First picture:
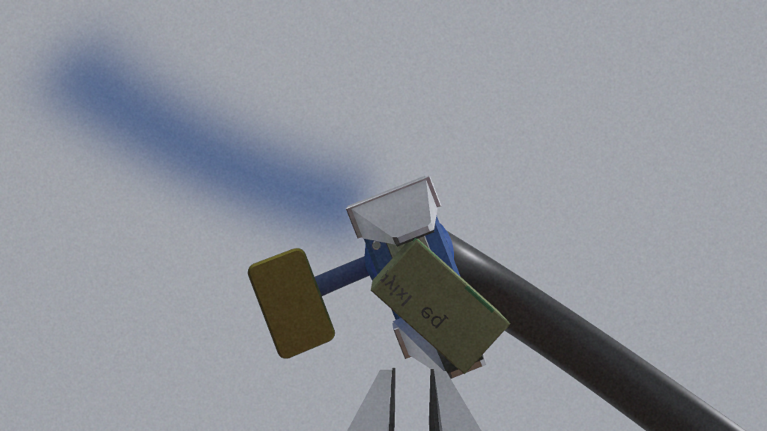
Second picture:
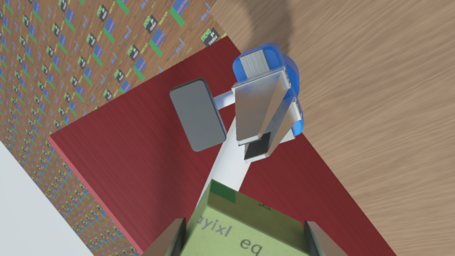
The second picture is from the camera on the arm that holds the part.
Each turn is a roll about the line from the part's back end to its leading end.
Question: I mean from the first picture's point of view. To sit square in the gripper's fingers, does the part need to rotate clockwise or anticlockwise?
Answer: Clockwise
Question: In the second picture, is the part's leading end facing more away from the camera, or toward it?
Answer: Away
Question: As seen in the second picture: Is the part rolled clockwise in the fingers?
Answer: Yes
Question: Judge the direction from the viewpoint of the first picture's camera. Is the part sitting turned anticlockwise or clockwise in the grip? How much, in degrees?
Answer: Anticlockwise, 27 degrees
